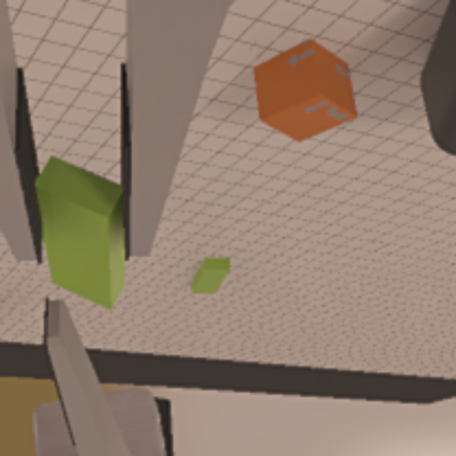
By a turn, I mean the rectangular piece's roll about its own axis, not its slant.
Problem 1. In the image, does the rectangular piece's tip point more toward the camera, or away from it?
away

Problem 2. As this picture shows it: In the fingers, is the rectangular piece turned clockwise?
yes

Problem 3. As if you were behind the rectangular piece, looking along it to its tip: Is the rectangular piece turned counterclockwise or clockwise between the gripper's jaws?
clockwise
